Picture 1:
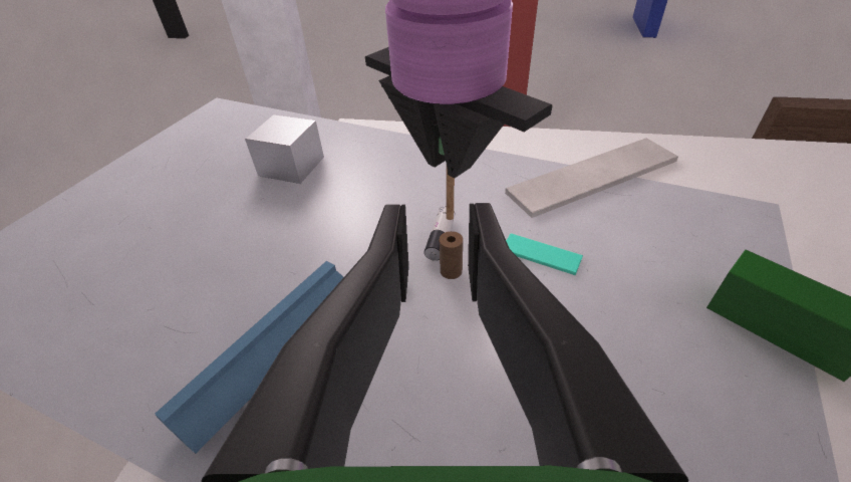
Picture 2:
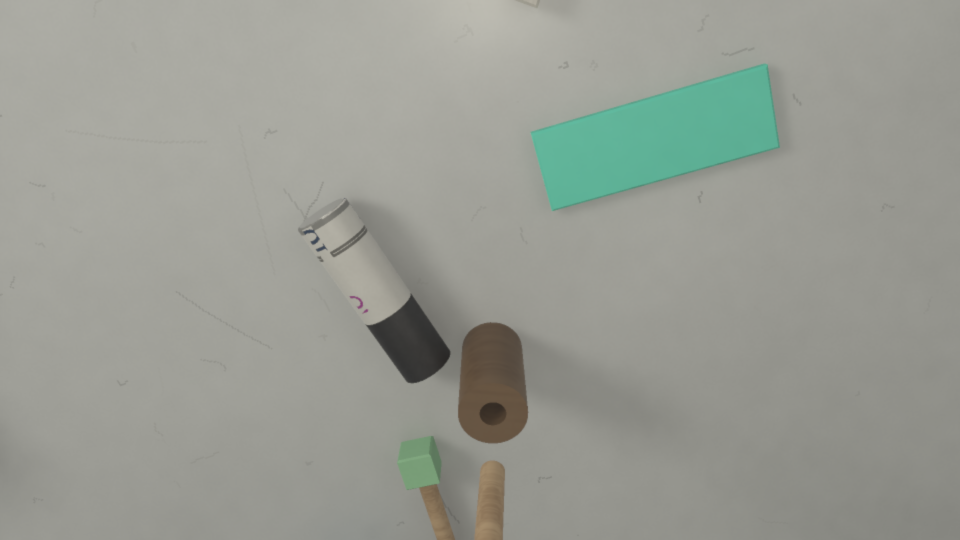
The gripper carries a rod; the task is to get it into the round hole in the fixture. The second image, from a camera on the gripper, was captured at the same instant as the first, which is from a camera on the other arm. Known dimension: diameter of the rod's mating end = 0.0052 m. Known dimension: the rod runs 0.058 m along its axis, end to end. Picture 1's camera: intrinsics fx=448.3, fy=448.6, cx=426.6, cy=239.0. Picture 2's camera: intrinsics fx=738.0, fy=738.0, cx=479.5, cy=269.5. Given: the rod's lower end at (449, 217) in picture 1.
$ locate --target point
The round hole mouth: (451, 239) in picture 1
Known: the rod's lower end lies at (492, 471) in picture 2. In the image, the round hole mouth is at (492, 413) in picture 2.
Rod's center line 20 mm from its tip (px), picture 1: (450, 192)
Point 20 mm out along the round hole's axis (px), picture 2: (493, 466)
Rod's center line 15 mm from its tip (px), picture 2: (490, 515)
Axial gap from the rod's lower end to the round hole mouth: 20.1 mm
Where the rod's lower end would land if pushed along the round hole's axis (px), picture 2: (492, 418)
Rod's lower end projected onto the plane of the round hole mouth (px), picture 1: (449, 239)
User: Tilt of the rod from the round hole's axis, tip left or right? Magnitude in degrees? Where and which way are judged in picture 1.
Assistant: Left, 1 degree
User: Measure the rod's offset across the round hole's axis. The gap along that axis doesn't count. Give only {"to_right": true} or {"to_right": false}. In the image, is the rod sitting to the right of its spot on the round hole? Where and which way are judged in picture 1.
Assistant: {"to_right": false}
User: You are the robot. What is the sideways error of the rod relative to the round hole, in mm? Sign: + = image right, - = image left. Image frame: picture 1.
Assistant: -1.0 mm
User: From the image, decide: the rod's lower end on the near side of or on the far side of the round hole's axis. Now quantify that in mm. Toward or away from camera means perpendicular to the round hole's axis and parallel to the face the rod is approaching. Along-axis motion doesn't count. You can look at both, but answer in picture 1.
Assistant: Near side, 0.7 mm
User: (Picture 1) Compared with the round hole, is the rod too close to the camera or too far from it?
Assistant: Too close
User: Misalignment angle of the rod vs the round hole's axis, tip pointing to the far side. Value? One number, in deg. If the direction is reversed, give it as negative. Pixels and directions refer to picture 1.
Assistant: -4
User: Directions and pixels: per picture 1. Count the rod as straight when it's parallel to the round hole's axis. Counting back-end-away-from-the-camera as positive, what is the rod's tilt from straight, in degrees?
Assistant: 4 degrees
